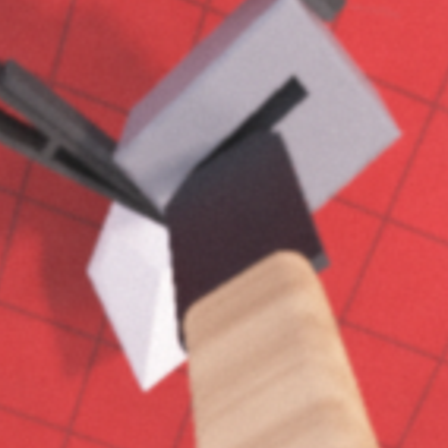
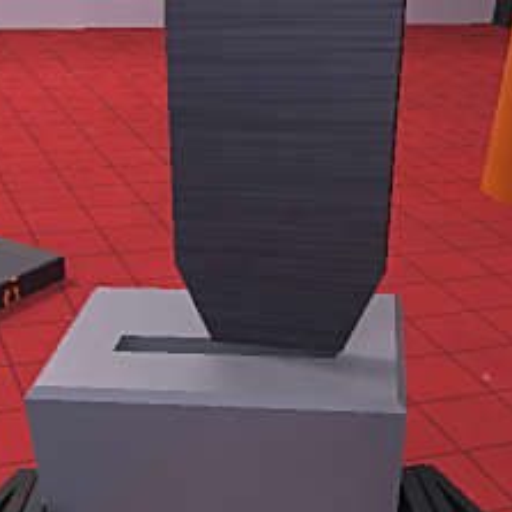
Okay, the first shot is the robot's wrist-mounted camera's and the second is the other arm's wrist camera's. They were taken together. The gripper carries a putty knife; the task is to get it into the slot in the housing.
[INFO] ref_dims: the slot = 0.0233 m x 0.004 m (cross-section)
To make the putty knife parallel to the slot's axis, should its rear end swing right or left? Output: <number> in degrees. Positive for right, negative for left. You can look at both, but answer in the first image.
-4
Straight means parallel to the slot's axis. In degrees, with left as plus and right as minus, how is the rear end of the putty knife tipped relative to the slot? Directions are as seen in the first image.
-4°
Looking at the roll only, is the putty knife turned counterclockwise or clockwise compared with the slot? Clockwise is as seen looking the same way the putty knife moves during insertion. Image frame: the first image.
Clockwise
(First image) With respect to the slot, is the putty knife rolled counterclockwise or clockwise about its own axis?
Clockwise
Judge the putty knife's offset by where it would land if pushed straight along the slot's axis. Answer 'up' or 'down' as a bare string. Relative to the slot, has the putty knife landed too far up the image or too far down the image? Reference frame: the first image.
down
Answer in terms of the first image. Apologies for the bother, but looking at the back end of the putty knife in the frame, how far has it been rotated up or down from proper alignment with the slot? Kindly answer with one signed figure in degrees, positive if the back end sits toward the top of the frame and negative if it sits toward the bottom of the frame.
-4°
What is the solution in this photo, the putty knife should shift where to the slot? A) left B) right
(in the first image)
B
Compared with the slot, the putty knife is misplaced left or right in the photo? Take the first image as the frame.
Left
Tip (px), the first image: [220, 158]
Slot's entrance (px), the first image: [246, 135]
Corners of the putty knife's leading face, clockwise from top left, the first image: [183, 179], [255, 131], [258, 137], [186, 184]
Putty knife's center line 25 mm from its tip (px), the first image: [232, 209]
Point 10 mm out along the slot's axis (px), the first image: [247, 148]
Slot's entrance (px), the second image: [225, 346]
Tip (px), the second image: [276, 345]
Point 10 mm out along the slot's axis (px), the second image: [223, 251]
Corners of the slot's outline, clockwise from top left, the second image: [121, 335], [338, 341], [336, 358], [113, 351]
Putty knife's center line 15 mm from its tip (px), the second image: [279, 193]
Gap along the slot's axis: 0.3 mm
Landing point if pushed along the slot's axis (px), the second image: [276, 348]
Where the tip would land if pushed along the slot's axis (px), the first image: [220, 158]
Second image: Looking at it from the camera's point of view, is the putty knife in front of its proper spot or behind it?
front
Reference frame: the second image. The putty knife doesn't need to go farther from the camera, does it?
Yes, it does.
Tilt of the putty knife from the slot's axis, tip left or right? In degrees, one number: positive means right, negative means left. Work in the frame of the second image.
-1
